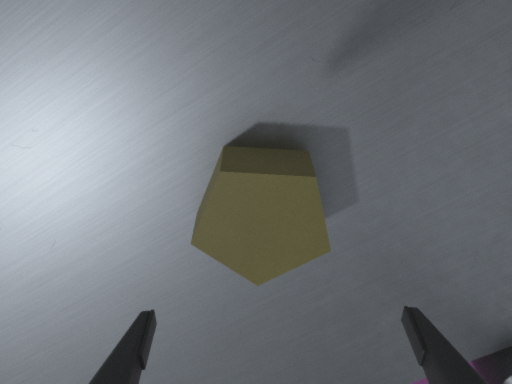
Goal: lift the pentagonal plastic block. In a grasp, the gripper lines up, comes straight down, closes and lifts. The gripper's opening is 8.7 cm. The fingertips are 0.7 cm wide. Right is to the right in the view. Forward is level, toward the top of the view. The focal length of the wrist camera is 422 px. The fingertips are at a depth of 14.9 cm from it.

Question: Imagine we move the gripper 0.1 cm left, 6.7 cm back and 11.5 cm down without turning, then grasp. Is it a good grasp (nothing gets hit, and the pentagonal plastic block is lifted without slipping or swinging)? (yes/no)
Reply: no

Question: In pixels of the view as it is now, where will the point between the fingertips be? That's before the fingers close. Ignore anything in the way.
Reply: [265, 257]
